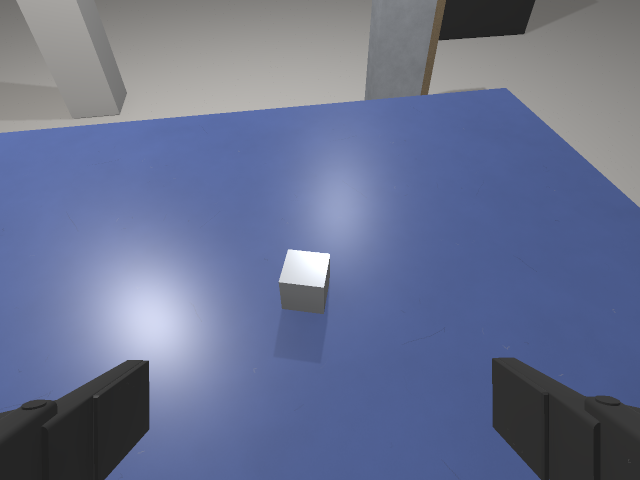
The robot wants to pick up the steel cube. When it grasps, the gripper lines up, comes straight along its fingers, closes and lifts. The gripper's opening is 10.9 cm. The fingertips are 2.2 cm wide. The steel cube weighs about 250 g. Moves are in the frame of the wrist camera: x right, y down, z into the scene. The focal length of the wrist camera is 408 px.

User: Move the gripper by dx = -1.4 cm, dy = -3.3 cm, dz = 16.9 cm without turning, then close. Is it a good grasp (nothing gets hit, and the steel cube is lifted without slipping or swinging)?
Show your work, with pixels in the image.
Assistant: Open fingertips: (227, 262) and (376, 261)
Their height above the table: 2.9 cm
Way in: clear.
The fingers overlap it by 1.5 cm from their tips.
Width at the pads: 3.3 cm
Once gripped, the pads press on it about 10° from head-on.
Weight: about 250 g
Center of mass: (305, 281)
The pads can hold that.
Answer: Yes.

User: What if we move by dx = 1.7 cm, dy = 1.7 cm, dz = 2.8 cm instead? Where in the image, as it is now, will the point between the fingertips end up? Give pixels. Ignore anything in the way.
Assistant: (364, 410)

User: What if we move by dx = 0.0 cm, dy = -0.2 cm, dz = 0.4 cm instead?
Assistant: (320, 382)

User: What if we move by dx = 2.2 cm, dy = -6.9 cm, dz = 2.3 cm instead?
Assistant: (378, 185)
